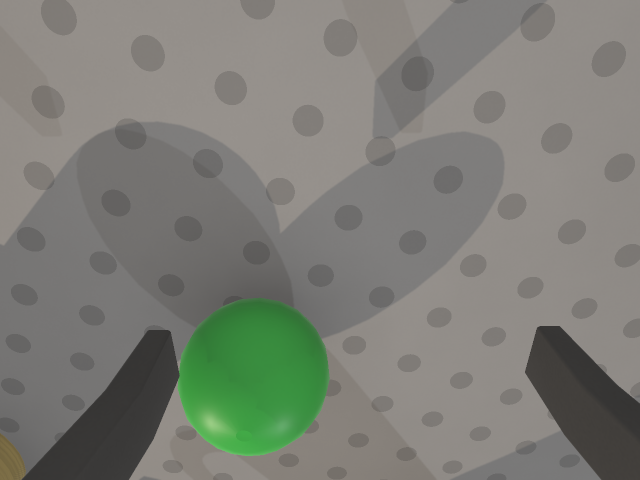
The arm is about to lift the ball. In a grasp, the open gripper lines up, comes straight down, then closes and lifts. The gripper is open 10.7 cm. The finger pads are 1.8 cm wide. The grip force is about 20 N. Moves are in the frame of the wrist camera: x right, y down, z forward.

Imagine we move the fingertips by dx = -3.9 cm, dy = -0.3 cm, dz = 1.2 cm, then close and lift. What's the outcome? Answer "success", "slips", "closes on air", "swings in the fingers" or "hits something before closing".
slips
